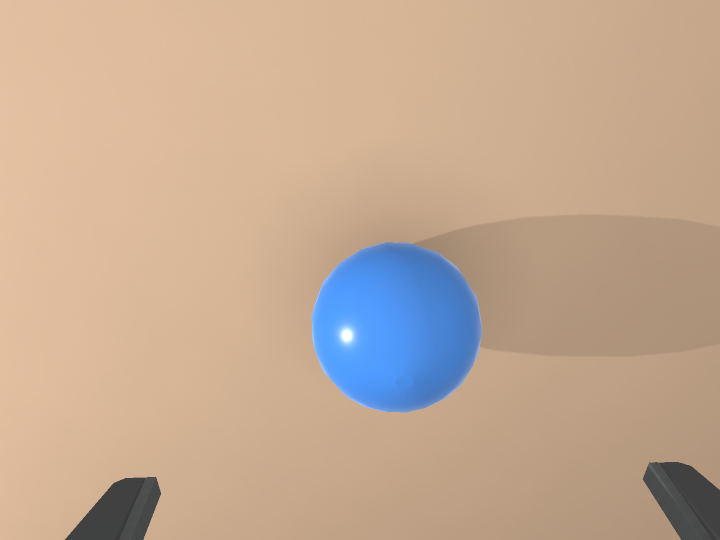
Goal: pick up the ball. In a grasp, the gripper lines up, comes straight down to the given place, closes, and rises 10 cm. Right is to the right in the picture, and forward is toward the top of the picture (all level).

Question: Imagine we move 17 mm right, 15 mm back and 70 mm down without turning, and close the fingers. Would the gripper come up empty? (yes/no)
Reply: no

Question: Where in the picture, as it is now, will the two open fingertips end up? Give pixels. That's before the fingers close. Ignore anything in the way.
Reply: (285, 340) and (573, 333)

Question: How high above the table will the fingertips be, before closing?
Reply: 38 mm

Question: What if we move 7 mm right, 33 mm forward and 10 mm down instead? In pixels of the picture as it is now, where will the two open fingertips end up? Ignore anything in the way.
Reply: (182, 322) and (696, 310)
